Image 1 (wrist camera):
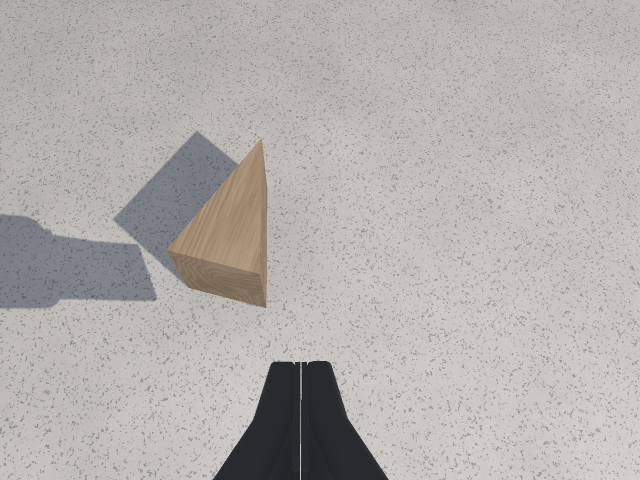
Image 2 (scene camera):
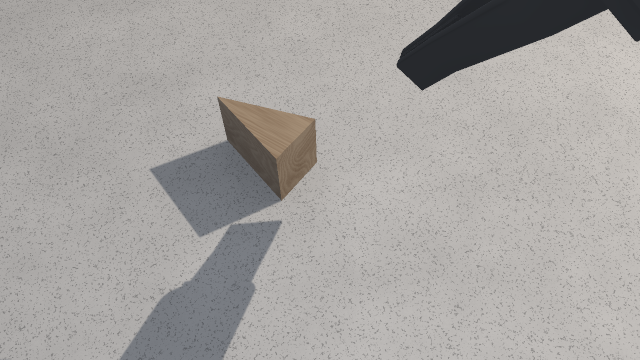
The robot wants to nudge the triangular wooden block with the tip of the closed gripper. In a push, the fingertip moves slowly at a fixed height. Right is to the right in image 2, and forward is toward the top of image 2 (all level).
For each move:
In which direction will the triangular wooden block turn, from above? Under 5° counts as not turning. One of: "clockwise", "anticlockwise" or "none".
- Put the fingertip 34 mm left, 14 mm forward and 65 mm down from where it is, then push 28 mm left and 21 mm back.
clockwise
